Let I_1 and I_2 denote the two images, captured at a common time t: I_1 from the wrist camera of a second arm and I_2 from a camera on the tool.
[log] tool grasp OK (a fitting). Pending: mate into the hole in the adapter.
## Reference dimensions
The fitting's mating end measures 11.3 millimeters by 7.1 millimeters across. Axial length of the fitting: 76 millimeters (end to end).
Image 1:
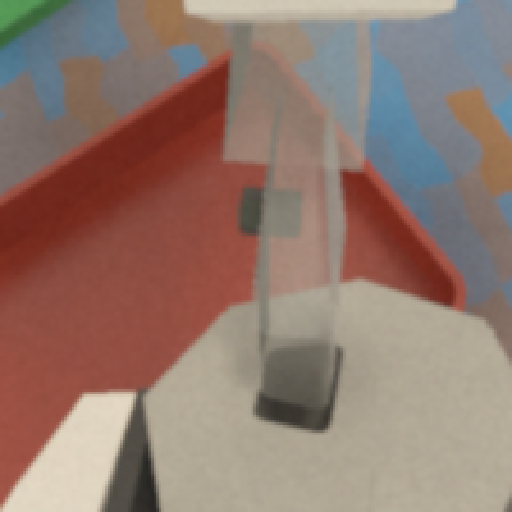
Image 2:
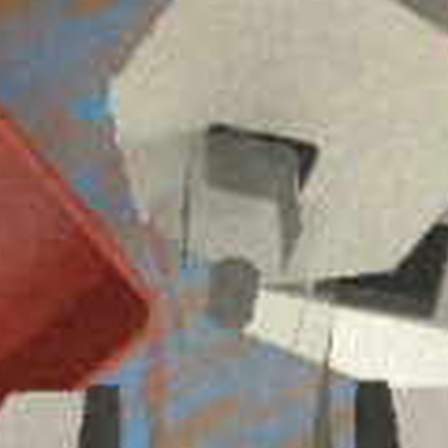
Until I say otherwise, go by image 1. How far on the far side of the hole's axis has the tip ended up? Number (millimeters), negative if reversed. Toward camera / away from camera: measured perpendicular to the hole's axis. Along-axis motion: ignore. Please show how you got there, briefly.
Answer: Image 1: tip at x=298, y=363, hole at x=298, y=384
Image 2: tip at x=237, y=167, hole at x=257, y=164
Let g be the gap along the axis, d the offset away from image 1's camera, and s the offset to the right in image 1
s ≈ 0.1 mm
In image 1 it looks 2.0 mm out along the axis: 0.71 g + 0.7 d = 2.0
In image 2 it looks -2.0 mm across the axis (right is positive): -0.99 d - 0.14 s = -2.0
Solving: g = 0.8 mm, d = 2.0 mm
Final answer: 2.0
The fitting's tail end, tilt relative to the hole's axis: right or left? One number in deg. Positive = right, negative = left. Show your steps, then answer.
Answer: Tip at x=298, y=363
30 mm back along its center line: x=301, y=121
If it were straight, that would be at x=279, y=105
The difference has a component of 20.4 px right
At about 11.65 px/mm, that's 20.4 / 11.65 = 1.8 mm
Its tail end leans asin(1.8 / 30) = 3° that way, so its tip points left
Final answer: 3
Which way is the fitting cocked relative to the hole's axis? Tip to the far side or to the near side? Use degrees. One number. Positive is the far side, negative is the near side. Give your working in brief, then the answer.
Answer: If it were straight, the fitting would be seen about 47° from end-on
It's seen about 41° from end-on
Its tail end leans 47 - 41 = 6° to the near side, so its tip points to the far side
Final answer: 6
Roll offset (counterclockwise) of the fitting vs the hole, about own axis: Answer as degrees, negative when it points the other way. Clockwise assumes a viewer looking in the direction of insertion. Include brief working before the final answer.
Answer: Across its tip, its midline runs from x=265, y=361 to x=332, y=366
Matched to the hole, that would run from x=265, y=359 to x=332, y=367
So it's rolled about 3° counterclockwise
Final answer: 3
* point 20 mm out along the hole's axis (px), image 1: x=286, y=220
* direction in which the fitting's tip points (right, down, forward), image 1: [-0.03, 0.83, 0.55]
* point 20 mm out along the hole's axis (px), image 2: x=240, y=277
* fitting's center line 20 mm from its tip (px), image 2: x=237, y=269
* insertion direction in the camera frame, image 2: [0.05, -0.37, 0.93]
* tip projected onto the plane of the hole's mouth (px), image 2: x=237, y=163
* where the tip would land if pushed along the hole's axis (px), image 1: x=299, y=369
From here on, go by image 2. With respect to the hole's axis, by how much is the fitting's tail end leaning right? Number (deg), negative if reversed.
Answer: 5
